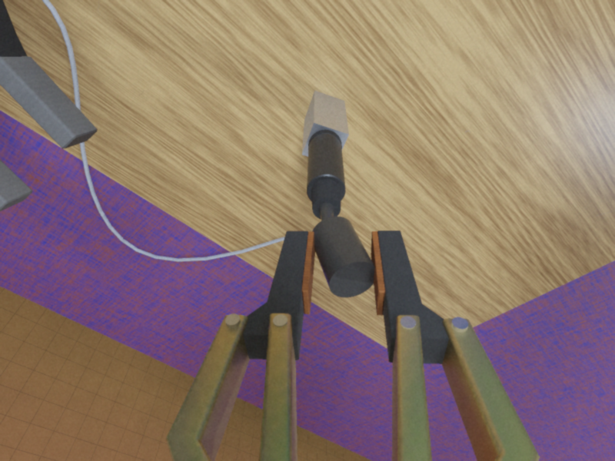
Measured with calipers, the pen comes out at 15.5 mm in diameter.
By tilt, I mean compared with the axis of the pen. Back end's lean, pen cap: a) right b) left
a
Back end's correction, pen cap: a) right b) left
b
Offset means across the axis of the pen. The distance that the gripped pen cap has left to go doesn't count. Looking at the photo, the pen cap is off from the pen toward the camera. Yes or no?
Yes
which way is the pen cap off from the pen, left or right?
right
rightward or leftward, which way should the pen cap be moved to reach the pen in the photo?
leftward
